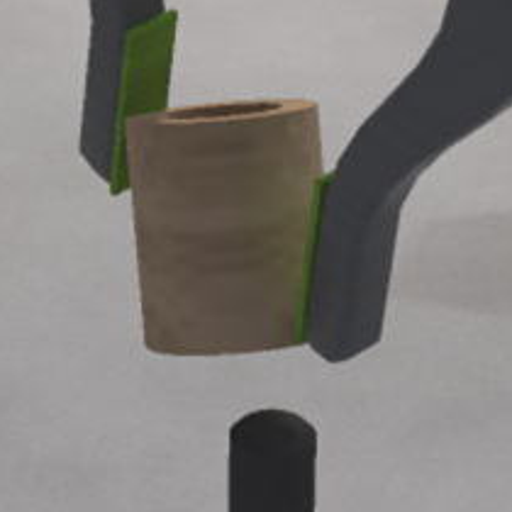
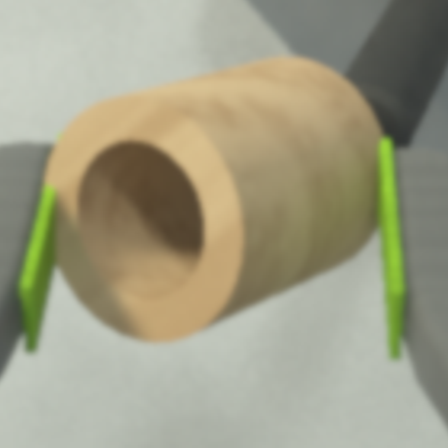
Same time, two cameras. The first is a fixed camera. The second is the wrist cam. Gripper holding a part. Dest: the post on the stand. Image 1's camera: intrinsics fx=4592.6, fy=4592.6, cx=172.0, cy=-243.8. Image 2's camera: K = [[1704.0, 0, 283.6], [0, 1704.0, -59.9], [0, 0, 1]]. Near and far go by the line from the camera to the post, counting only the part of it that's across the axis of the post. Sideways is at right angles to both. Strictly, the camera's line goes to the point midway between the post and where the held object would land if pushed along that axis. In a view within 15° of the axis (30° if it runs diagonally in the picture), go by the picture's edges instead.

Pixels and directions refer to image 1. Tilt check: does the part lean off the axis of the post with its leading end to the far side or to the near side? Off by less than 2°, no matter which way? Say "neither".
Near side
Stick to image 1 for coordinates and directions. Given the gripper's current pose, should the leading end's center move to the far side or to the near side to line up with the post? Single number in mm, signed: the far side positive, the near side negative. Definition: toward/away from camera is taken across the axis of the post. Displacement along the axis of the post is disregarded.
-2.7
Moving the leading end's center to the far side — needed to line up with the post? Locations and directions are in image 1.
No
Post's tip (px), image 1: [273, 425]
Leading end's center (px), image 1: [241, 339]
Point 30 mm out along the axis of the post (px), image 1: [278, 135]
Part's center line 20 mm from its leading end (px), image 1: [222, 127]
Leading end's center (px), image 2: [295, 164]
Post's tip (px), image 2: [363, 132]
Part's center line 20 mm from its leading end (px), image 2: [151, 215]
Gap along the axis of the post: 7.5 mm
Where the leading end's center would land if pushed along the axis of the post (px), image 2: [317, 129]
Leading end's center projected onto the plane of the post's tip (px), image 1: [240, 410]
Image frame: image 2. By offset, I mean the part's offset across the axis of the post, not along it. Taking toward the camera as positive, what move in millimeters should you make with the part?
2.0 mm
